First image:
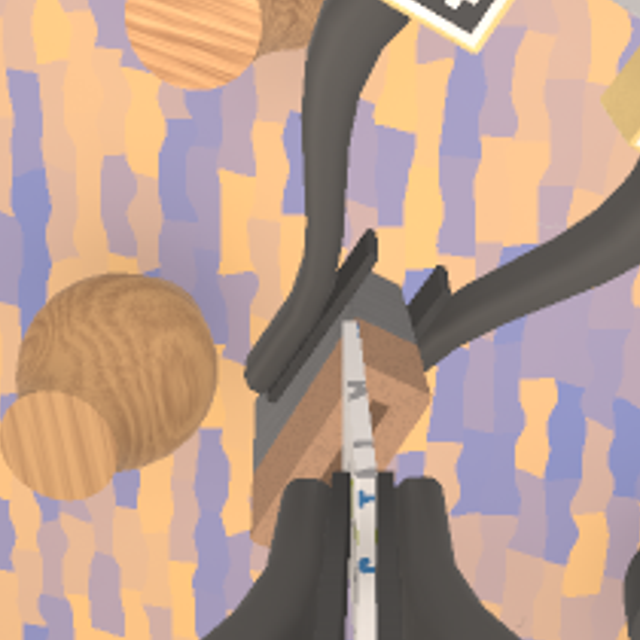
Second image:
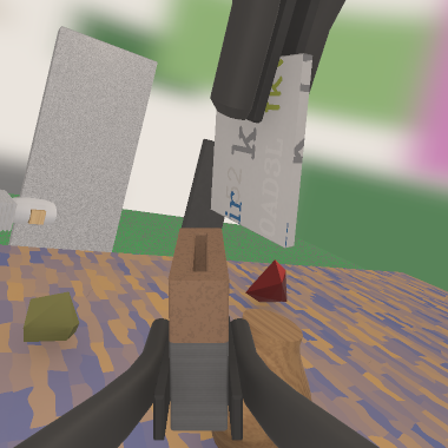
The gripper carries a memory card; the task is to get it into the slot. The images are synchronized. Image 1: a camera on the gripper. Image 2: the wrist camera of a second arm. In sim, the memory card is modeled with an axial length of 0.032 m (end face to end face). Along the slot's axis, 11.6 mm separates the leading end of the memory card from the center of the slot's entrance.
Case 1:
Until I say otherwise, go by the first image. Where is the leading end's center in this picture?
(350, 402)

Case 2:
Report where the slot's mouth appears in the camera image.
(340, 469)

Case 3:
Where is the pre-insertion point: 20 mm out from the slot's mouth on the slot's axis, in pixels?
(350, 571)

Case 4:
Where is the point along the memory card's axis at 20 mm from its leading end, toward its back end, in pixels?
(359, 501)

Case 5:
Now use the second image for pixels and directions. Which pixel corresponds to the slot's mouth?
(199, 249)

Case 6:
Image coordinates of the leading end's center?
(246, 225)

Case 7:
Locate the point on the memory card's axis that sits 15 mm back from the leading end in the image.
(252, 151)

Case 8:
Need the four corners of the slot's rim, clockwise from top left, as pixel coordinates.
(195, 233), (205, 233), (205, 270), (192, 270)

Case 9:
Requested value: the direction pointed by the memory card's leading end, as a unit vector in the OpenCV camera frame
[-0.05, 0.99, 0.16]

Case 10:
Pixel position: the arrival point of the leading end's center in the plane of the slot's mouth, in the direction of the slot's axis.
(245, 280)

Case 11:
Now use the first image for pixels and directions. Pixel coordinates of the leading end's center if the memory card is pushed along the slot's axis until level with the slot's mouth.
(344, 354)

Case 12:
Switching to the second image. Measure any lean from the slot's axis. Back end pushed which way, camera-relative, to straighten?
Away from the camera.

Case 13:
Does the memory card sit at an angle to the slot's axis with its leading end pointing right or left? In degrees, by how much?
left, 3°

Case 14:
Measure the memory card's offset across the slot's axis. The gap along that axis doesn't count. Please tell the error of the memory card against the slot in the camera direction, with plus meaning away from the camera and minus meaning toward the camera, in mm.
-16.9 mm

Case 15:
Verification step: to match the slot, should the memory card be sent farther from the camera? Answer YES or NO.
YES

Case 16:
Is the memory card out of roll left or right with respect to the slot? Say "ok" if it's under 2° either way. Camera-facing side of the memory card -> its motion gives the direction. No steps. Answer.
right

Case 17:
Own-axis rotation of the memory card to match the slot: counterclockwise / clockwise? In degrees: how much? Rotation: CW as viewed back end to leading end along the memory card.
clockwise, 31°

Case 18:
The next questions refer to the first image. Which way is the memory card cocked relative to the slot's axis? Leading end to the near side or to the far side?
far side

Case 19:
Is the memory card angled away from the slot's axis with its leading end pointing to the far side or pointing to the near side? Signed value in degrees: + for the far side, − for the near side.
3
